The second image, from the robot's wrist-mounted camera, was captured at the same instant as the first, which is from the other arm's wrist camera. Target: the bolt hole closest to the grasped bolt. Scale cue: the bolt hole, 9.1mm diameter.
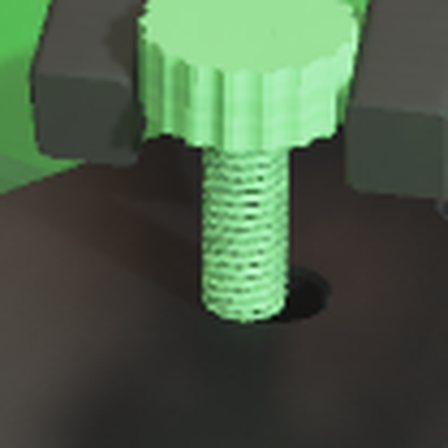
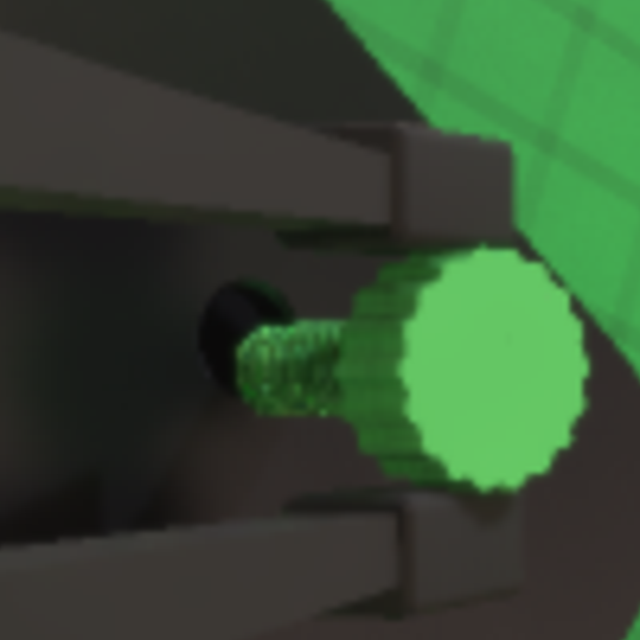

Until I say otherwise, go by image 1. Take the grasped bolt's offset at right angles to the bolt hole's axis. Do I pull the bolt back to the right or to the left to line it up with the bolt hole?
right
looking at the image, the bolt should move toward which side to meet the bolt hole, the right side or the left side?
the right side
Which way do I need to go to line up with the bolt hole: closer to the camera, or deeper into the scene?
Deeper into the scene.
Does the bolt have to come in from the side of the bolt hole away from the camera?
No
